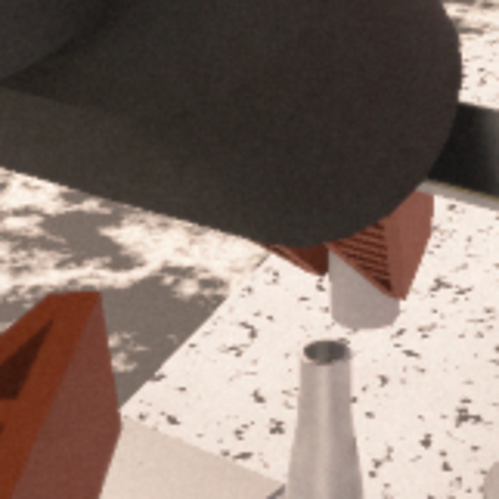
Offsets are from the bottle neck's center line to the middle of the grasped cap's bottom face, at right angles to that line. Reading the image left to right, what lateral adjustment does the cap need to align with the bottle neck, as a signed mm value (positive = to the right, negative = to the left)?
-8 mm
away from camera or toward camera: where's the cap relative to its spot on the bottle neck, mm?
away from camera, 13 mm
